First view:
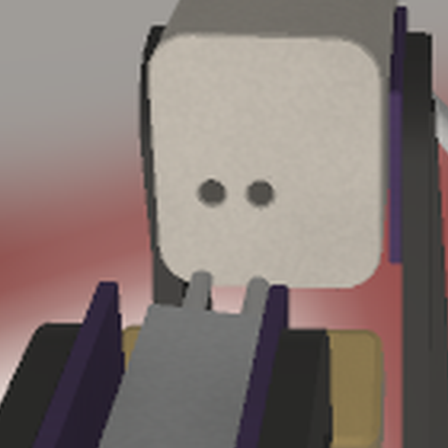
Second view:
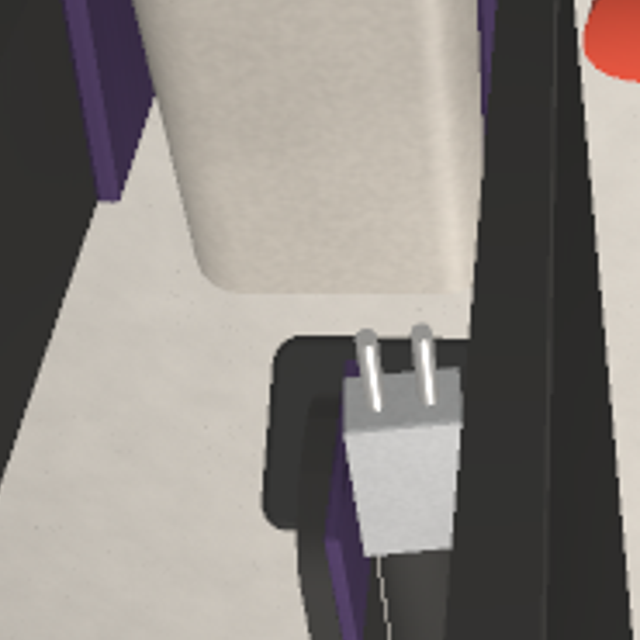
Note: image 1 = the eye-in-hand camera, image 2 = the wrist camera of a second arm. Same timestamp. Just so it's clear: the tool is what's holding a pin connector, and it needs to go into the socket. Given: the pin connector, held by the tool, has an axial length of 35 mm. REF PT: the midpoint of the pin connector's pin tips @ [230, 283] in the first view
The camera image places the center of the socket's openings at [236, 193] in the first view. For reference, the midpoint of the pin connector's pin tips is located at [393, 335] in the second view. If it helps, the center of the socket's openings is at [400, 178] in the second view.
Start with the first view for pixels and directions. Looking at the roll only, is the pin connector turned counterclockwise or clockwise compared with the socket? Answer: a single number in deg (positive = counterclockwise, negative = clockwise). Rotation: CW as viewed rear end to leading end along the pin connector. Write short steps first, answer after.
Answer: Across its leading end, its midline runs from [191, 278] to [269, 287]
Matched to the socket, that would run from [191, 282] to [269, 284]
So it's rolled about 6° clockwise
Answer: -6
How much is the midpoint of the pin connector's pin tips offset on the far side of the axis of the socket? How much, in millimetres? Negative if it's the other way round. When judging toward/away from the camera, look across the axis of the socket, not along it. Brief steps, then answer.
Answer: Leading end at [230, 283], socket at [236, 193]
Gap along the axis ≈ 27.9 mm
Pushed straight in, it lands at [262, 162]
Its miss has a component of 36.8 px toward the camera
Scale that way ≈ 8.68 px/mm
Offset = 36.8 / 8.68 = 4.2 mm
Answer: -4.2
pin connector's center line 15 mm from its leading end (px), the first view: [208, 365]
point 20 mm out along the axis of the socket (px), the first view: [211, 278]
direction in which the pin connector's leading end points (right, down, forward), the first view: [-0.01, -0.47, 0.88]
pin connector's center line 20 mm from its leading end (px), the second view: [408, 448]
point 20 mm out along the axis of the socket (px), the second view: [416, 319]
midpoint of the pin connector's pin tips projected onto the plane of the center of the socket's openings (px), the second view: [368, 143]
